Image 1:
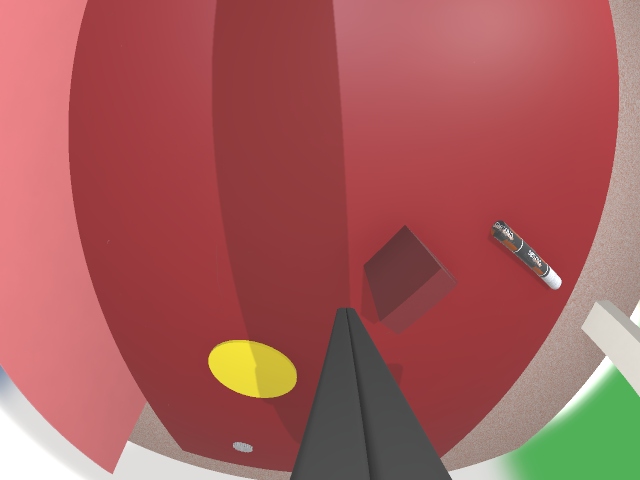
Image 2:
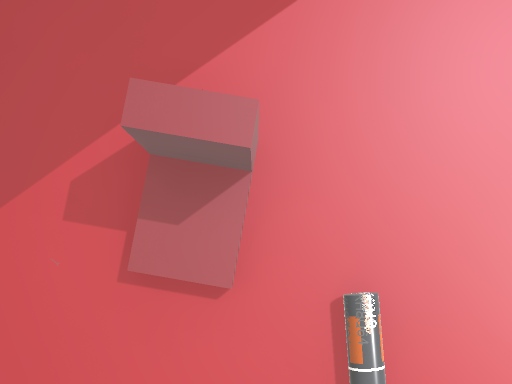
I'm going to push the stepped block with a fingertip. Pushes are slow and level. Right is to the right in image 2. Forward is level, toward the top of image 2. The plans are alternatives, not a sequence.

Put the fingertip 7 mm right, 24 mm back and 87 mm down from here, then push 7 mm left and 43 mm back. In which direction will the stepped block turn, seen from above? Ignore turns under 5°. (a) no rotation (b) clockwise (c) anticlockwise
a

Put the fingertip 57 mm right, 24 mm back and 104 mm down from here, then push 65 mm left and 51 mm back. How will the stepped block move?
It slides, and turns clockwise by about 15° (seen from above).

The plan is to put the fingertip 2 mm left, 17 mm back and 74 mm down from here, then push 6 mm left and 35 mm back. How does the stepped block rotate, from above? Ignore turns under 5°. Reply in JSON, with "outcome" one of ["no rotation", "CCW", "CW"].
{"outcome": "CCW"}
